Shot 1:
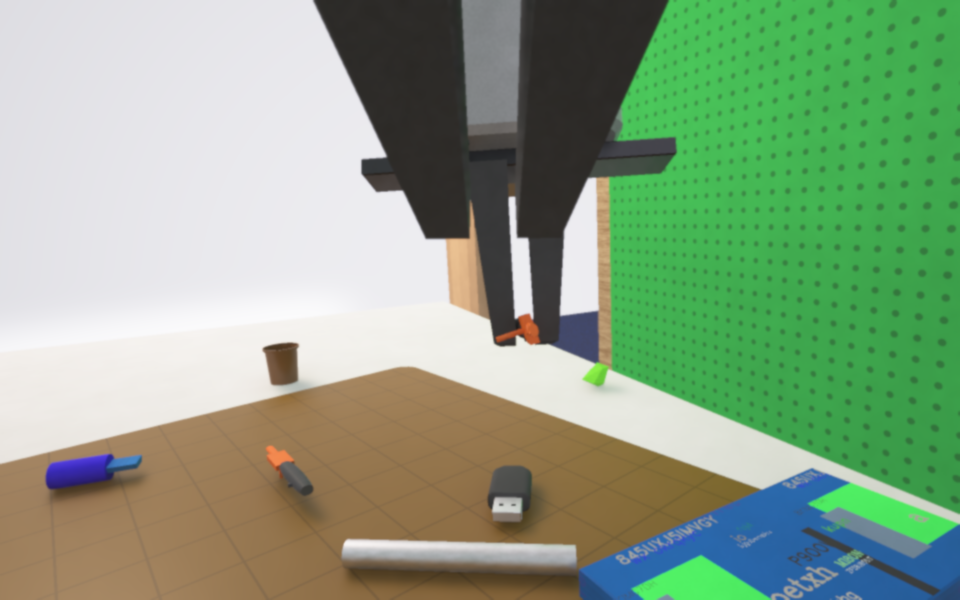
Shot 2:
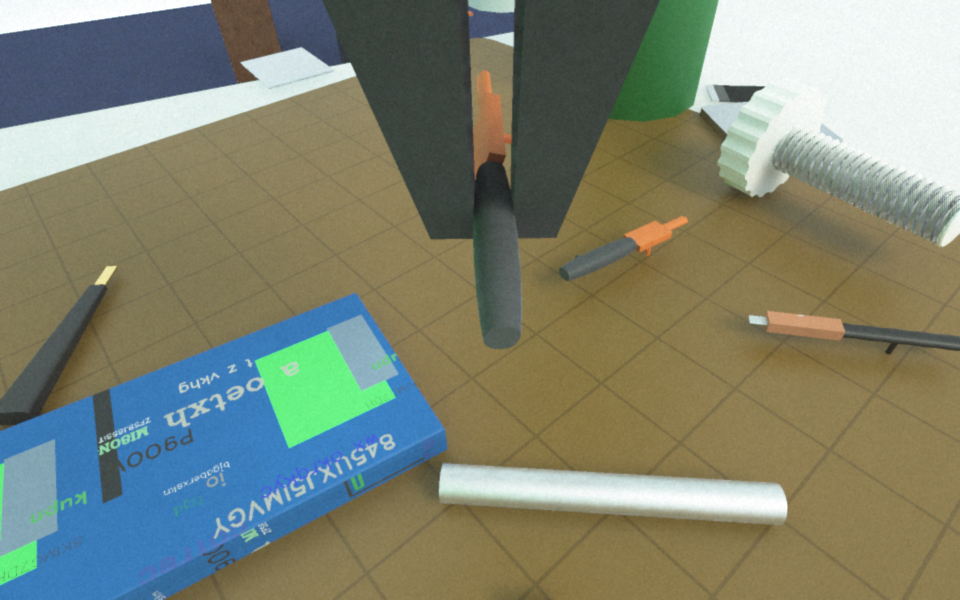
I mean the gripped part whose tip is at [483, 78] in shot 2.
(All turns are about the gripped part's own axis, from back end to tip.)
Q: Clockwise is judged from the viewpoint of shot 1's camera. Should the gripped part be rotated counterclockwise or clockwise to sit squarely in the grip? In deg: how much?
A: clockwise, 16°

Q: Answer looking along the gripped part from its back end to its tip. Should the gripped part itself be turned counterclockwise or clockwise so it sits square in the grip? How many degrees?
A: counterclockwise, 16°
